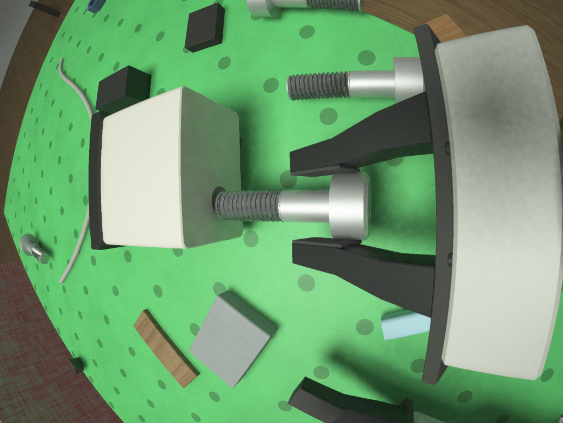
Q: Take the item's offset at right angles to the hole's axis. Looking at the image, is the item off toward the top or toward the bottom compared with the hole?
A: It's off toward the bottom of the image.
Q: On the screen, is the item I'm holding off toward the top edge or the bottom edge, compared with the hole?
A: bottom
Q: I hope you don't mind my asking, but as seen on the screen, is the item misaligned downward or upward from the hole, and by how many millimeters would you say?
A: Downward, 2 mm
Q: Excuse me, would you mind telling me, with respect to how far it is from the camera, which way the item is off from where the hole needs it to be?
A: Too near the camera
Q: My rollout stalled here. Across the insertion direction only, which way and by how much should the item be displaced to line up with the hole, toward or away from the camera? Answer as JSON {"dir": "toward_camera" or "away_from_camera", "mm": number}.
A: {"dir": "away_from_camera", "mm": 2}
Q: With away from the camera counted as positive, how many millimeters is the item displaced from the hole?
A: -2 mm
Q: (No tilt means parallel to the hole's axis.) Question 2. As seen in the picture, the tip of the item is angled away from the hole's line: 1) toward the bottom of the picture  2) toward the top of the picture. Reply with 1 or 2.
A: 2
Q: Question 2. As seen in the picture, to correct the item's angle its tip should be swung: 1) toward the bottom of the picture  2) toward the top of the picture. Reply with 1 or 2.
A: 1
